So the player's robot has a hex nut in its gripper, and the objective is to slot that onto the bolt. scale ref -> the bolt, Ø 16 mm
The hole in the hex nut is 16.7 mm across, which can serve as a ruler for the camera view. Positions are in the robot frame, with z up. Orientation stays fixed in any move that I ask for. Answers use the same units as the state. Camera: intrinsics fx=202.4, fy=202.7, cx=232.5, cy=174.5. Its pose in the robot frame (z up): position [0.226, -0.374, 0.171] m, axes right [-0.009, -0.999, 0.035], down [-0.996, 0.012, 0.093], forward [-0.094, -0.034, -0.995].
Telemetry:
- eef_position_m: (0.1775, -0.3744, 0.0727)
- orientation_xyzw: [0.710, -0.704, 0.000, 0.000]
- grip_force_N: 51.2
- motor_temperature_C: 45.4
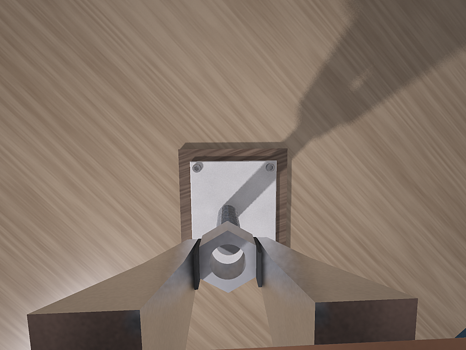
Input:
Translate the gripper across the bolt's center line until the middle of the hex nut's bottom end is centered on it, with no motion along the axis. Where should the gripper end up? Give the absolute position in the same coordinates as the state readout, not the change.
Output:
(0.1781, -0.3751, 0.0727)
